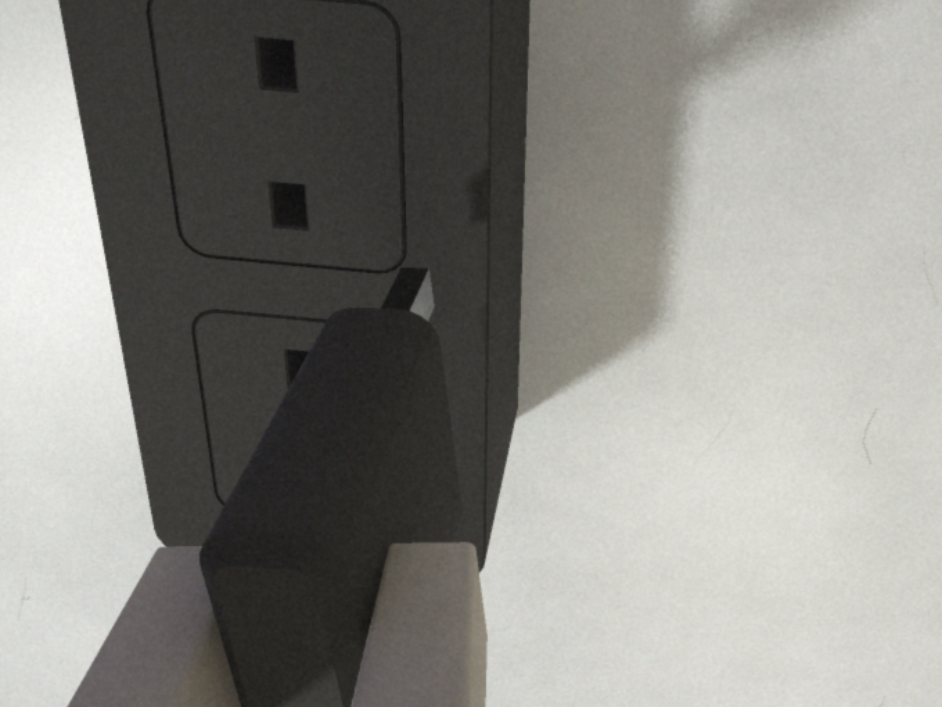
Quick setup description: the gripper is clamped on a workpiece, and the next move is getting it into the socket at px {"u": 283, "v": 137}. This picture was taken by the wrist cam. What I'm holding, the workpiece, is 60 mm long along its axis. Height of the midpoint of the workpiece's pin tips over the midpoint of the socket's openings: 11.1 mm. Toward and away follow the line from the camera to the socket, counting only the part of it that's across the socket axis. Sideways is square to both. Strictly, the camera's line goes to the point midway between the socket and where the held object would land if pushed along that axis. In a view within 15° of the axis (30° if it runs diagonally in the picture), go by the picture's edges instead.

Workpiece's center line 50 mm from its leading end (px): (320, 609)
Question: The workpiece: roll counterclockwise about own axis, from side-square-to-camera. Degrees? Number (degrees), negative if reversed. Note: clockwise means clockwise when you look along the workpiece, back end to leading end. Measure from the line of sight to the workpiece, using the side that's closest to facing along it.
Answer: 25
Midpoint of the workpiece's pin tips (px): (427, 349)
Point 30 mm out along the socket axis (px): (211, 247)
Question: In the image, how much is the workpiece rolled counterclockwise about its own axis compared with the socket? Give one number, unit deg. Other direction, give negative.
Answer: 6
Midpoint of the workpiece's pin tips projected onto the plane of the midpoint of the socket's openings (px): (441, 307)
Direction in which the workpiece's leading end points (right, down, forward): [0.10, -0.53, 0.84]
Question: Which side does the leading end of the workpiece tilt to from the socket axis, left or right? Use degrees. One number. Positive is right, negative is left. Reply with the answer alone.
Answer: 2
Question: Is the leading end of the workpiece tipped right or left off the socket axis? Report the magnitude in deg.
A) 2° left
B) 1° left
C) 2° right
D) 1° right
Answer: C
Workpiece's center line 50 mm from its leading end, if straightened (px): (340, 612)
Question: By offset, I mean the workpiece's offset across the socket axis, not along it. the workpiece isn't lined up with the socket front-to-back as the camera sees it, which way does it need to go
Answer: forward, toward the camera
